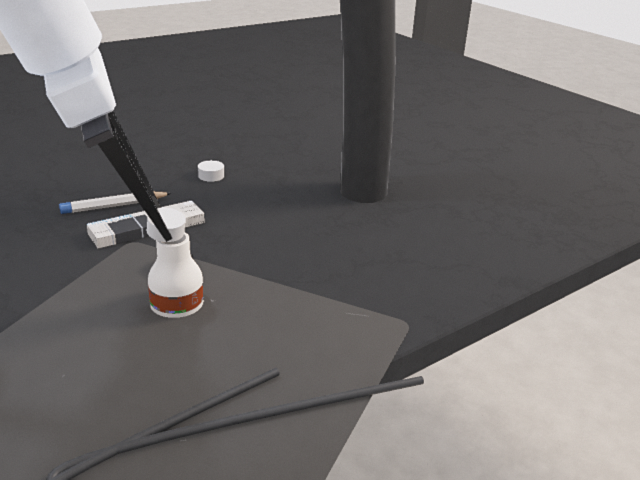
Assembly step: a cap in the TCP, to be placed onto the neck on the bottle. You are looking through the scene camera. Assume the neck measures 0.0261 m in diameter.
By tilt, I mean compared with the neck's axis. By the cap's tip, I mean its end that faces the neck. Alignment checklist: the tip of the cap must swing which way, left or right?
right
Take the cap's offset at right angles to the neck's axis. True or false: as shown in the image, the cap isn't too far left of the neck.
False
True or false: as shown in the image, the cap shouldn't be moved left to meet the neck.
True
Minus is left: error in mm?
-5.2 mm
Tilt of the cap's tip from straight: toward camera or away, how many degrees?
Away, 6°
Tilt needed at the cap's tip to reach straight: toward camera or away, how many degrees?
Toward, 6°
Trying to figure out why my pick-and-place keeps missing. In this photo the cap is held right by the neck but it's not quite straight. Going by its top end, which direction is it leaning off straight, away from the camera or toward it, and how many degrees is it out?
Toward the camera, 6°
